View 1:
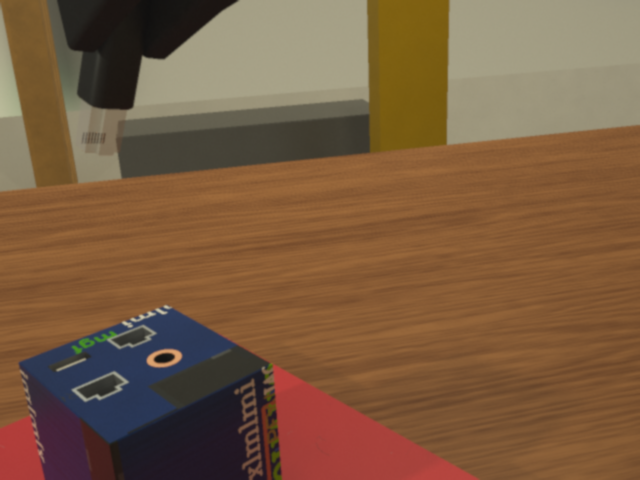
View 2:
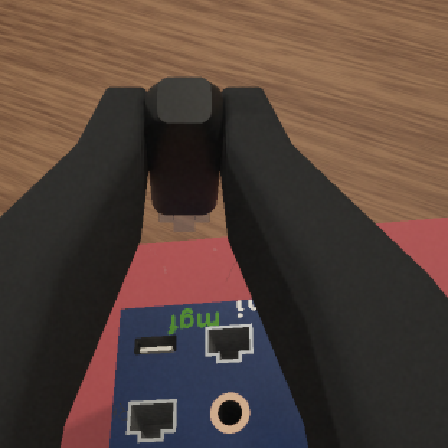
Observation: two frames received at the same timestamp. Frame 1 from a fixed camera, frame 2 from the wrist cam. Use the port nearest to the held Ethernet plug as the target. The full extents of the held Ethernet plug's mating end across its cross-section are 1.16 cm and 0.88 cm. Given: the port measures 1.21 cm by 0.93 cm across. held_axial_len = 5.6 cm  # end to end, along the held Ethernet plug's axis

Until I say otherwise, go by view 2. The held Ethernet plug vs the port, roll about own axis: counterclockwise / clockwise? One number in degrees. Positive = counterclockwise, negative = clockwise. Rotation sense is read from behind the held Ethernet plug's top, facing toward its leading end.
0

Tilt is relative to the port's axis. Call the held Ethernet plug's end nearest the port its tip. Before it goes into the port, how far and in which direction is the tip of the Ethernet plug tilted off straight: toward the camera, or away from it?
17° away from the camera

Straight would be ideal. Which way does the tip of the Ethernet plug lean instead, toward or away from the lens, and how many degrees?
Away from the lens, 17°

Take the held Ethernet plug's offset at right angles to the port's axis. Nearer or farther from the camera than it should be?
farther

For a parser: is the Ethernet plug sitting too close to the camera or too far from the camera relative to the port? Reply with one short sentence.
It is too far from the camera.

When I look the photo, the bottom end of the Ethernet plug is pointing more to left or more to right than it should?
left
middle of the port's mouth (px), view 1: [131, 336]
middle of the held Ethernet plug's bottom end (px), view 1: [97, 148]
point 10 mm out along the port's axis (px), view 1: [127, 310]
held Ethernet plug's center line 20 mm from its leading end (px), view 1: [107, 85]
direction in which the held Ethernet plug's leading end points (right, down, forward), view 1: [-0.27, 0.89, 0.38]
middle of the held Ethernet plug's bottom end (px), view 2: [184, 209]
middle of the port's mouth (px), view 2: [228, 340]
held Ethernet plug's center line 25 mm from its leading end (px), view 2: [184, 168]
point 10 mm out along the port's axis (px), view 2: [223, 324]
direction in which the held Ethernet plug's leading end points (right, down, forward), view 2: [0.00, 0.49, 0.87]
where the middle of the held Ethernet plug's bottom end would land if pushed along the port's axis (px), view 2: [228, 329]
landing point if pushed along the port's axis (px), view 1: [127, 333]
